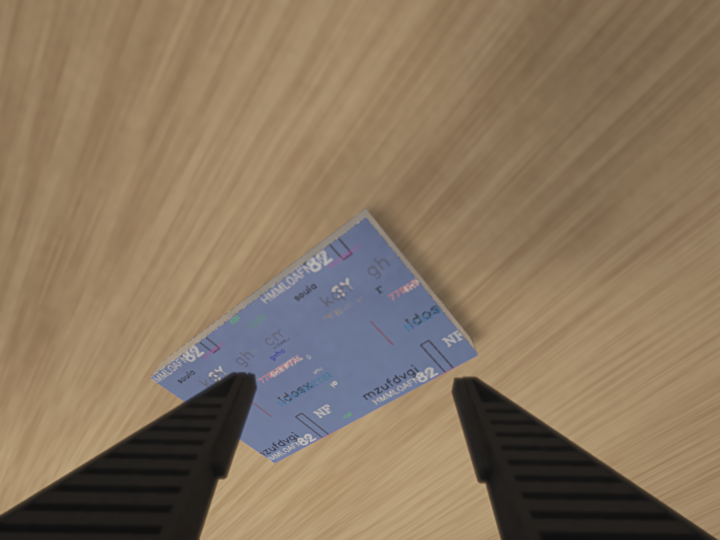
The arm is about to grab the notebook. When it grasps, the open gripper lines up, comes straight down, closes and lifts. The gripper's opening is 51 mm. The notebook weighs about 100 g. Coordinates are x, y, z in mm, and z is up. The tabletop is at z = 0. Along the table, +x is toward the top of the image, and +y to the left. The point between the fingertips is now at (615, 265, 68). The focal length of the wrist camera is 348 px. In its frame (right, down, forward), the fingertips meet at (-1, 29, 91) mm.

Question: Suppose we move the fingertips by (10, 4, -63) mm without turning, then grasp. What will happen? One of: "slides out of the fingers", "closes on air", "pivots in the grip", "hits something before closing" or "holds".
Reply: slides out of the fingers

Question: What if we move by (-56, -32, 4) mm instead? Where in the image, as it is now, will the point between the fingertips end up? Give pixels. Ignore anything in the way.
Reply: (453, 513)

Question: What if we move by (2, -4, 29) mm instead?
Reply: (376, 493)

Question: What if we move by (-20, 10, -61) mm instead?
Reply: (335, 309)

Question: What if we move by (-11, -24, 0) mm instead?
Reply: (441, 411)
